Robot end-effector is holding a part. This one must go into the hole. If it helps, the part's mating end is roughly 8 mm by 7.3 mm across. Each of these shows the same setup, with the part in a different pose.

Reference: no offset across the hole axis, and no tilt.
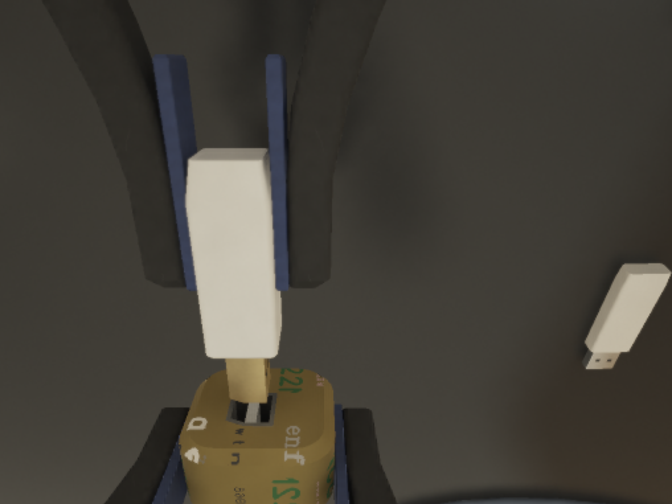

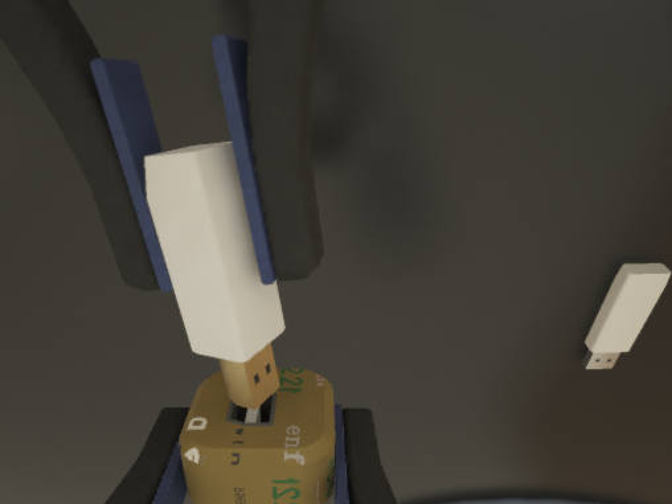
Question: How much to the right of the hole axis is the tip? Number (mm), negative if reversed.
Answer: 0.5

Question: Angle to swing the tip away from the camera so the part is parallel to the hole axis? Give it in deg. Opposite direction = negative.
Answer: 5

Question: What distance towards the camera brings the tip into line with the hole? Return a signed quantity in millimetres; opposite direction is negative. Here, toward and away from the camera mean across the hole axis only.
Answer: -3.2

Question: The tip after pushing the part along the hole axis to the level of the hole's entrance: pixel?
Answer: (255, 418)

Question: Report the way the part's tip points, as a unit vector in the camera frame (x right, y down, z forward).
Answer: [0.14, 0.89, 0.43]

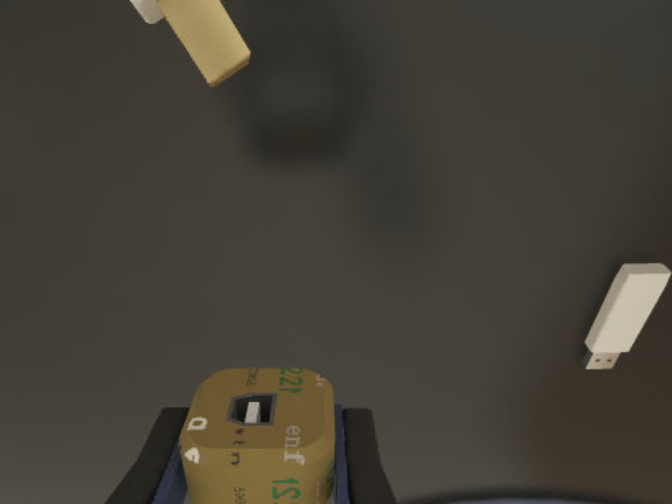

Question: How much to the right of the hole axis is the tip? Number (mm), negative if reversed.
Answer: 1.0

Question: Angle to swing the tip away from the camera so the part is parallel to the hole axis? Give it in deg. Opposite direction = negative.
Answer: 8

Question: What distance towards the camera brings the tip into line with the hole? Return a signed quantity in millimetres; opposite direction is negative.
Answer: 4.6

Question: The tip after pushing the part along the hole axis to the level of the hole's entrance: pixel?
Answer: (255, 394)

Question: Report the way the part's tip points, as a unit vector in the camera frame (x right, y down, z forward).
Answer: [0.53, 0.75, 0.39]

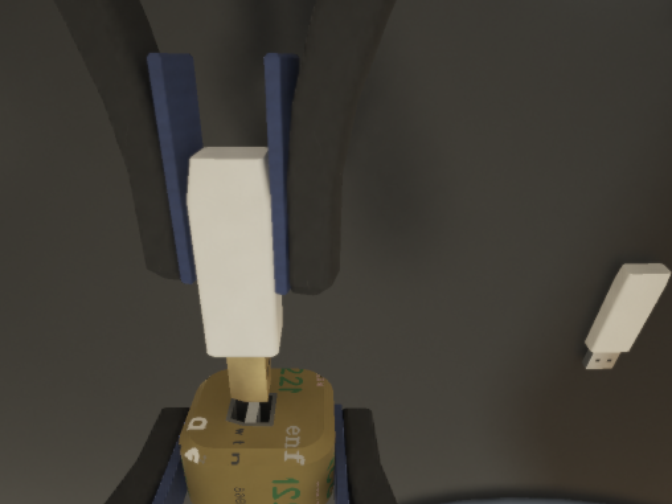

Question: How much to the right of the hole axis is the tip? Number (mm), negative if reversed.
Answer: 0.2

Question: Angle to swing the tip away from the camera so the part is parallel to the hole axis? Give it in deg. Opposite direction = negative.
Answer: 0

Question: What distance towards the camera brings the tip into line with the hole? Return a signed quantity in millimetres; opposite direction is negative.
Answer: 0.1

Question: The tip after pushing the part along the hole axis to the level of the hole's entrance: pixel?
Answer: (253, 408)

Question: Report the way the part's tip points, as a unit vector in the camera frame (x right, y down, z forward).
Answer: [0.00, 0.88, 0.48]

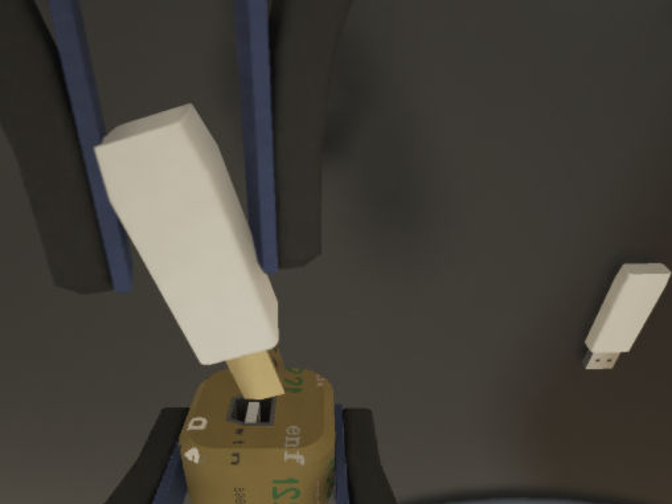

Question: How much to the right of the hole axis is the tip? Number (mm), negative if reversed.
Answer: 2.9

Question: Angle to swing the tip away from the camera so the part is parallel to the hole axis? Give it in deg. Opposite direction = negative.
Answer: -5

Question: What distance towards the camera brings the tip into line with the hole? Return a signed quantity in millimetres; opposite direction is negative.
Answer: -8.1

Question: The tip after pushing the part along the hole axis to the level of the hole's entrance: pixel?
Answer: (268, 434)

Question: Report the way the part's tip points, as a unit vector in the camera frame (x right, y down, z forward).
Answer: [0.25, 0.77, 0.58]

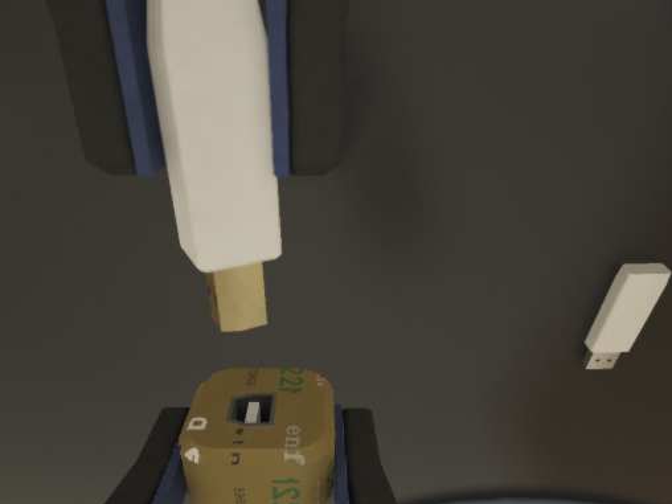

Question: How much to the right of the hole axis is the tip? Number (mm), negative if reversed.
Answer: -1.1

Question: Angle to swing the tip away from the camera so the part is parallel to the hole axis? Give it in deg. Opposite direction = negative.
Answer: 1

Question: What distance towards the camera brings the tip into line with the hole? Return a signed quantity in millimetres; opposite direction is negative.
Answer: -6.6

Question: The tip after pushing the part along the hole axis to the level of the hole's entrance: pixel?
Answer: (248, 431)

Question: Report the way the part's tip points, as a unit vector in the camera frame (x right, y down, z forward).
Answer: [0.02, 0.88, 0.48]

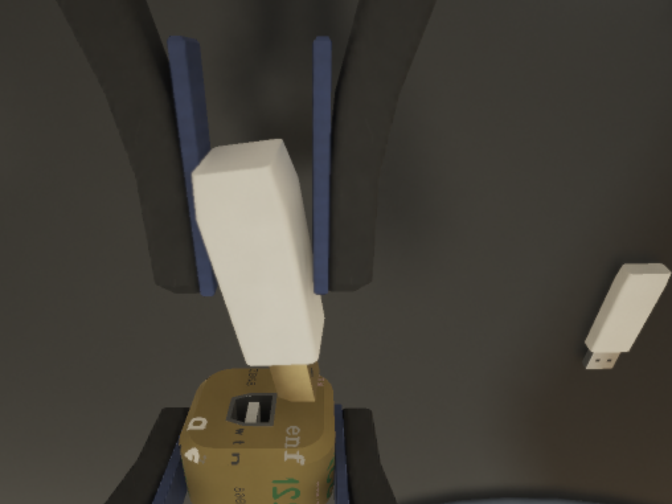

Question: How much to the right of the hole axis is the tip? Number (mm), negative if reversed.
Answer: 9.7

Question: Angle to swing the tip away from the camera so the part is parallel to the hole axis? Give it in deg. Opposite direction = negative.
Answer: -8

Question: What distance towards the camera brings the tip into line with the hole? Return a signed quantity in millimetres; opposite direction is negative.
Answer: -2.8

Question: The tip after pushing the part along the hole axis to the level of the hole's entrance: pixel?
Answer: (299, 414)

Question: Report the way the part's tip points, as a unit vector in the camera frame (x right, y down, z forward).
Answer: [0.15, 0.78, 0.61]

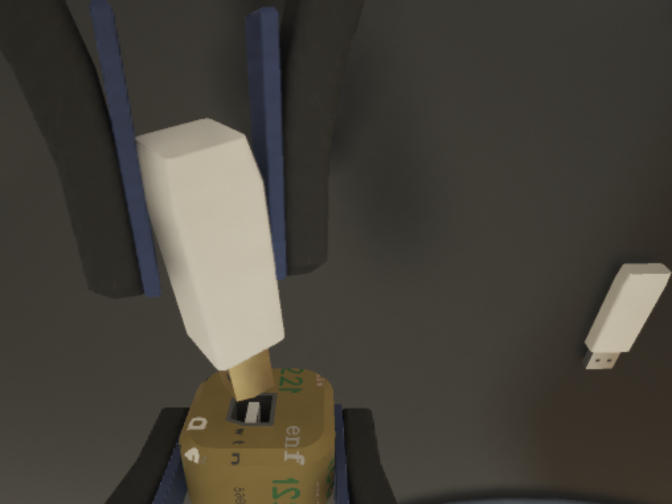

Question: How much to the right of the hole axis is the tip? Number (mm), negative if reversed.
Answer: -0.6

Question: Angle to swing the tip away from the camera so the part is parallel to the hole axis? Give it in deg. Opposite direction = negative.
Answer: -10

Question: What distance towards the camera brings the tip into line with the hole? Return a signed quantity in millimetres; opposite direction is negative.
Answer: -4.2

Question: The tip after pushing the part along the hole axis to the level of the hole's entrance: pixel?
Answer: (250, 423)

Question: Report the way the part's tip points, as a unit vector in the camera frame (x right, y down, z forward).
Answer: [0.06, 0.76, 0.64]
